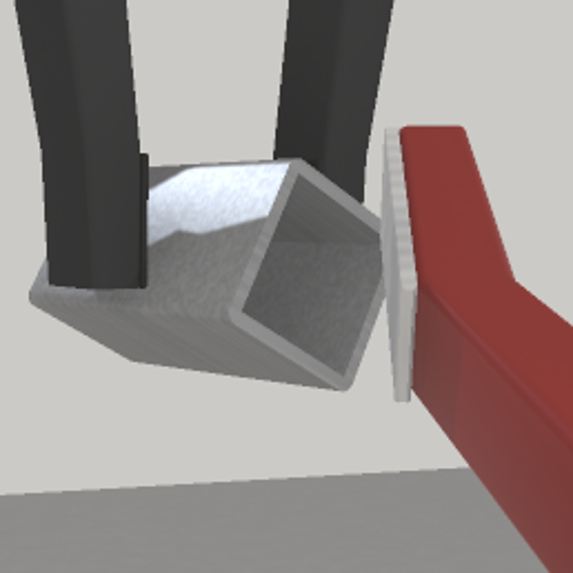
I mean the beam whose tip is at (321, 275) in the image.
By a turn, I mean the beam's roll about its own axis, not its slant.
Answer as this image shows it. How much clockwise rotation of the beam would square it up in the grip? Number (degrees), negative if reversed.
-28
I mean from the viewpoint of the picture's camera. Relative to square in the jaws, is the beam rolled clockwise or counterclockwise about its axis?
clockwise
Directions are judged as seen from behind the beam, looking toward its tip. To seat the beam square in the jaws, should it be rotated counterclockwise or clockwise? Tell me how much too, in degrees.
28° clockwise
